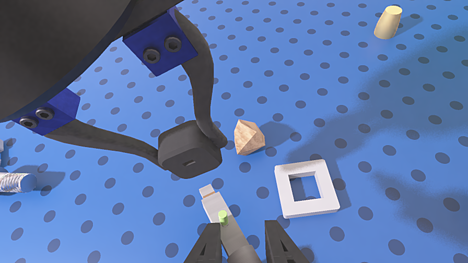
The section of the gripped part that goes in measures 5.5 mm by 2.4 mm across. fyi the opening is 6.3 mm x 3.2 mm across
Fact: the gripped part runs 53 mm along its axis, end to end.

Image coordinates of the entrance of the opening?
(188, 163)

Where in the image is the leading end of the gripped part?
(205, 187)

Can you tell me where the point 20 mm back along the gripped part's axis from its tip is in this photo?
(225, 225)

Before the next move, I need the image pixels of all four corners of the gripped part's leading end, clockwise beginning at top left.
(198, 189), (210, 183), (211, 186), (199, 192)

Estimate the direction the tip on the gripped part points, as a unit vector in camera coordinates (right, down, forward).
[-0.46, -0.59, 0.66]

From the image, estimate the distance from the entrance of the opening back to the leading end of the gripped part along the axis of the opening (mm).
19.5

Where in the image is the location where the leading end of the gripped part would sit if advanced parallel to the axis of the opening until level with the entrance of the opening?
(200, 151)

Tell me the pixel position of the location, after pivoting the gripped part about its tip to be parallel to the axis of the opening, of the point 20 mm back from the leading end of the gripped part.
(210, 234)

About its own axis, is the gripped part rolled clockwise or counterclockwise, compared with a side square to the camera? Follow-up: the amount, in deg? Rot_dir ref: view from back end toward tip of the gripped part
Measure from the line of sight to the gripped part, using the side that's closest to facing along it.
Can't tell exactly from this view: probably between 15.0° clockwise and 22.0° counterclockwise. I'd look again from closer, or from another side.

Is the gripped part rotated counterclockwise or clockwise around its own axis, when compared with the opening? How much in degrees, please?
Unclear from this view: somewhere between 48.0° clockwise and 11.0° clockwise. I'd look again from closer, or from another side.

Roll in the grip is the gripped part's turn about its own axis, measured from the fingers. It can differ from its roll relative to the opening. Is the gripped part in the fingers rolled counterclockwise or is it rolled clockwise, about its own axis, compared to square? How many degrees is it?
Can't tell exactly from this view: somewhere between 22.0° clockwise and 15.0° counterclockwise. A closer look or another angle would help.

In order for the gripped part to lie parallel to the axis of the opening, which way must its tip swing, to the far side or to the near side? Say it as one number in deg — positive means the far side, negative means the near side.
-11.0

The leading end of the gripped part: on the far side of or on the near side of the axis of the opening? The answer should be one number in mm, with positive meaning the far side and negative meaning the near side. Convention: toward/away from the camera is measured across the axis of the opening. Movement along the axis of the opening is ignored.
-9.2

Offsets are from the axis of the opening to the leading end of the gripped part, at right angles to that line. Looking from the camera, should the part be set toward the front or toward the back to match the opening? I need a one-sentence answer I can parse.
It should be set toward the back.

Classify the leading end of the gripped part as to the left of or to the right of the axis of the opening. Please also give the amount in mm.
6.4 mm right

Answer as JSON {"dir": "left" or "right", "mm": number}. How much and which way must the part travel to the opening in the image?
{"dir": "left", "mm": 6.4}

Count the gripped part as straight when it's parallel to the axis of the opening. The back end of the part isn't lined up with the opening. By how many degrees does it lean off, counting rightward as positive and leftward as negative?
+16.7°

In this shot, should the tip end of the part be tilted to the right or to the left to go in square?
It should be tilted to the right.
